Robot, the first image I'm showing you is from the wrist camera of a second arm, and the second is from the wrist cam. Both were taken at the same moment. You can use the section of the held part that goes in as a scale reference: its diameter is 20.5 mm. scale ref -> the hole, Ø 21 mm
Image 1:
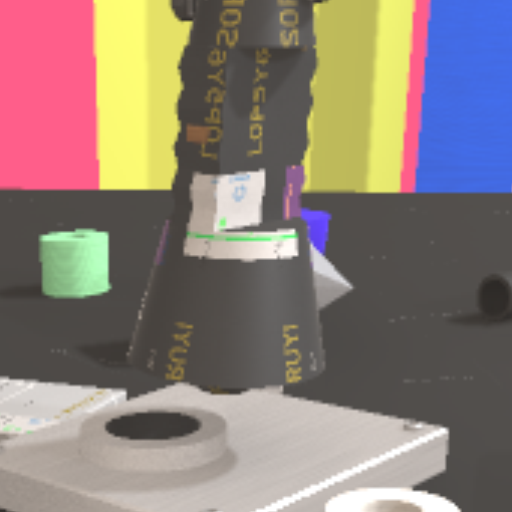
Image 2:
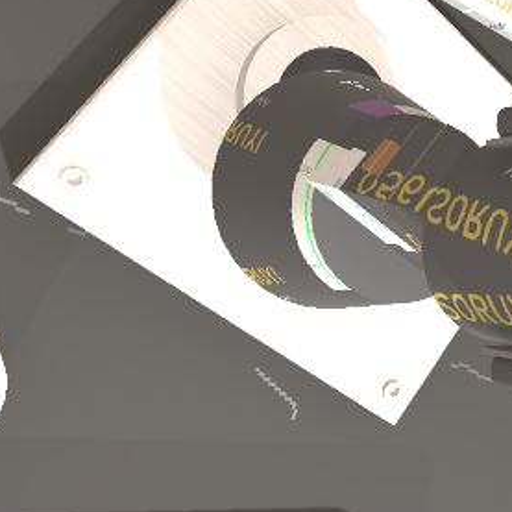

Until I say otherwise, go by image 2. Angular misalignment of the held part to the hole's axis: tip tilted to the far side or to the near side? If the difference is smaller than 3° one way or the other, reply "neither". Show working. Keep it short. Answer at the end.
If it were straight, the held part would be seen about 20° from end-on
It's seen about 19° from end-on
Its back end leans 20 - 19 = 1° to the near side, so its tip points to the far side
Final answer: neither

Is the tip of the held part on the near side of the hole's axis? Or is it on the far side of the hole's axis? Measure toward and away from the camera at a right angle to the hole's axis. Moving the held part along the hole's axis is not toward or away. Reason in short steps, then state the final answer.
Image 2: tip at (328, 188), hole at (334, 104)
Image 1: tip at (222, 387), hole at (152, 425)
Let g be the gap along the axis, d the offset away from image 2's camera, and s the offset downward in image 2
s ≈ 14.7 mm
In image 2 it looks -3.7 mm out along the axis: 0.35 g + 0.93 d - 0.12 s = -3.7
In image 1 it looks 7.3 mm out along the axis: 0.96 g + 0.3 d = 7.3
Solving: g = 9.4 mm, d = -5.6 mm
Final answer: near side

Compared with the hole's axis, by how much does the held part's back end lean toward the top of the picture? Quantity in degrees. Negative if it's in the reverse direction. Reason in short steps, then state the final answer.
Tip at (328, 188)
50 mm back along its center line: (459, 224)
If it were straight, that would be at (466, 199)
The difference has a component of 24.8 px toward the bottom of the picture
At about 7.88 px/mm, that's 24.8 / 7.88 = 3.1 mm
Its back end leans asin(3.1 / 50) = 4° that way, so its tip points toward the top of the picture
Final answer: -4

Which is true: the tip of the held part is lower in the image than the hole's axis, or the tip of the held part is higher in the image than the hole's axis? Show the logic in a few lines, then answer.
Tip at (328, 188), hole at (334, 104)
Gap along the axis ≈ 9.5 mm
Pushed straight in, it lands at (309, 186)
Its miss has a component of 81.2 px toward the bottom of the picture
Scale that way ≈ 5.53 px/mm
Offset = 81.2 / 5.53 = 14.7 mm
Final answer: lower

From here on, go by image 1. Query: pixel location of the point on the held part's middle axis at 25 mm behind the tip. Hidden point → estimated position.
(233, 265)

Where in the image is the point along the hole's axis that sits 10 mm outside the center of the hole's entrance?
(152, 380)

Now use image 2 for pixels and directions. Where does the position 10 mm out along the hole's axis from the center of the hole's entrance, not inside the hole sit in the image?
(354, 102)

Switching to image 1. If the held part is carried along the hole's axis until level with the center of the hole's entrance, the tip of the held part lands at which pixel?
(222, 431)

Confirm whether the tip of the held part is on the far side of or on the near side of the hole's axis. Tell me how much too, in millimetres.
5.4 mm to the near side

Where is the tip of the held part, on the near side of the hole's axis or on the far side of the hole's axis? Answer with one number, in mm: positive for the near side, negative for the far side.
5.4

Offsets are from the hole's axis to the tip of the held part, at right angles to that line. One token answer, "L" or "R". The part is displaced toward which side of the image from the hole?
R

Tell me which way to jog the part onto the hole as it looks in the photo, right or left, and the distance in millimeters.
Left, 14.8 millimeters
